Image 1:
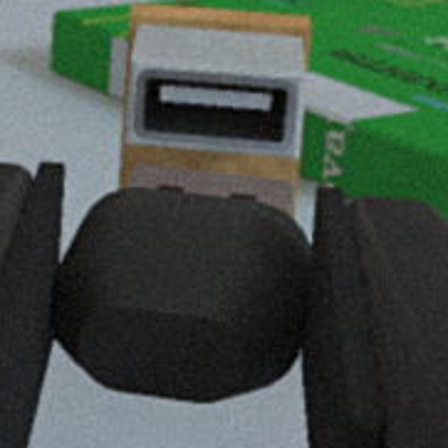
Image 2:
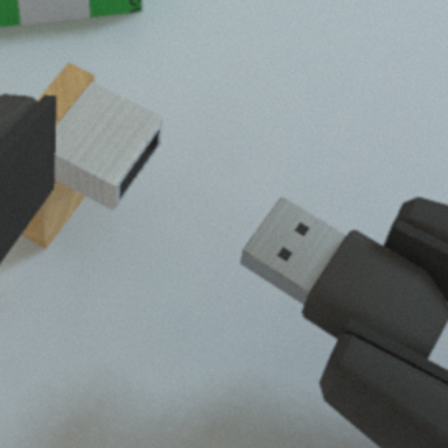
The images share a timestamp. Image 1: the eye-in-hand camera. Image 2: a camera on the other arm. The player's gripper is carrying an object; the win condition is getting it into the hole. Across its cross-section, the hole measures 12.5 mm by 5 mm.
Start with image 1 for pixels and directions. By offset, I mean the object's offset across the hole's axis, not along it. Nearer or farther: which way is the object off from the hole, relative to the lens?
Farther

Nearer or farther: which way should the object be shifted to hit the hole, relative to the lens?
Nearer

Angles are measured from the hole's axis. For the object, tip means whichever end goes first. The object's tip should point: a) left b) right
a
